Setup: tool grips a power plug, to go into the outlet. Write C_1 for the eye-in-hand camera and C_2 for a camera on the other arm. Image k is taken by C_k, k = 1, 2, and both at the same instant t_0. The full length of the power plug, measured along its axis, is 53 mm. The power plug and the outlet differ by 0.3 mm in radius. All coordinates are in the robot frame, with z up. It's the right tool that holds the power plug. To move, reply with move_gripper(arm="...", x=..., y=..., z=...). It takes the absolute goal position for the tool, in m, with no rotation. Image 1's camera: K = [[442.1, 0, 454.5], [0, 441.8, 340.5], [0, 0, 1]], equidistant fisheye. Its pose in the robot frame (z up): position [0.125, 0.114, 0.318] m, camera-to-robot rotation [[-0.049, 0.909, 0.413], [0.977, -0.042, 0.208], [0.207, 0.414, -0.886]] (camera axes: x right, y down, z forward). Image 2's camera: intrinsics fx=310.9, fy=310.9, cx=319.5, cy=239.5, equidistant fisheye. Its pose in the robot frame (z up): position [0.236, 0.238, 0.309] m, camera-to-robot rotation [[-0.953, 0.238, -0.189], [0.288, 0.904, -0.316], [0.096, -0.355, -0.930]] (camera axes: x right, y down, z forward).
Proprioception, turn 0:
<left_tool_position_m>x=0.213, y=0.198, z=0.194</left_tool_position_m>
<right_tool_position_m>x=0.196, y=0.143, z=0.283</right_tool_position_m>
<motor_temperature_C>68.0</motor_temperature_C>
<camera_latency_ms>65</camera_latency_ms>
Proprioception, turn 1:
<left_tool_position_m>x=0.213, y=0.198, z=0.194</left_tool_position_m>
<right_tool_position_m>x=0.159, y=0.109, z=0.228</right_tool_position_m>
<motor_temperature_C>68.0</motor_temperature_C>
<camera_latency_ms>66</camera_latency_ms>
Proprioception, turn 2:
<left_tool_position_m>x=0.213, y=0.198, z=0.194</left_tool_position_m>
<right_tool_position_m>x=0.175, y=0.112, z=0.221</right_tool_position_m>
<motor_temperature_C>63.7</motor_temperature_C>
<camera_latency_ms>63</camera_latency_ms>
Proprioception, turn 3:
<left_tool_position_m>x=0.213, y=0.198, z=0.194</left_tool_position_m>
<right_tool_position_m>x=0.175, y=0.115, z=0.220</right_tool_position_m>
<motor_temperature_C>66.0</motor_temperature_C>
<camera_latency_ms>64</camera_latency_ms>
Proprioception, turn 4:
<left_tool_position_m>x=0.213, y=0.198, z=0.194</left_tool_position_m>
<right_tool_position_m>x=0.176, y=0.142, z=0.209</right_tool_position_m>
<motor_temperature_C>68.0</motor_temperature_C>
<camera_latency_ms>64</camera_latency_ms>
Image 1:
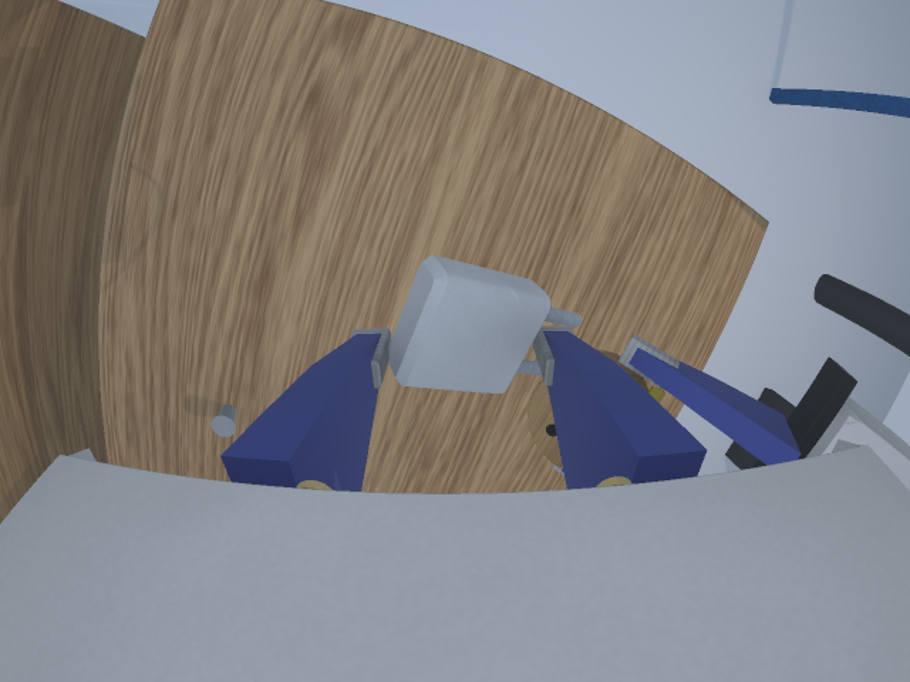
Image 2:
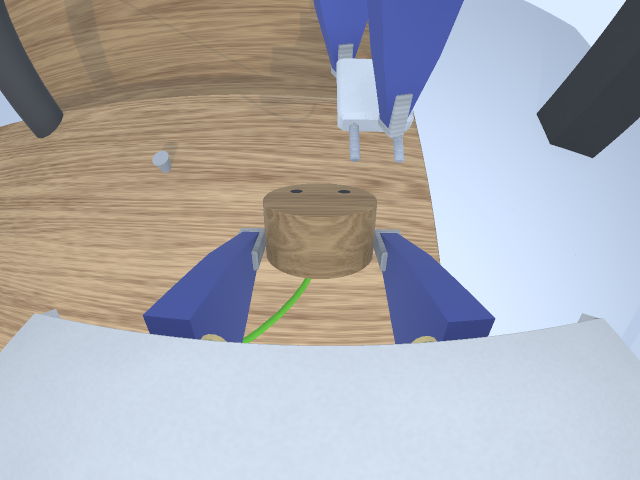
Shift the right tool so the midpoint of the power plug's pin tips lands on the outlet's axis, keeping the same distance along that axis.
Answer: move_gripper(arm="right", x=0.201, y=0.141, z=0.214)
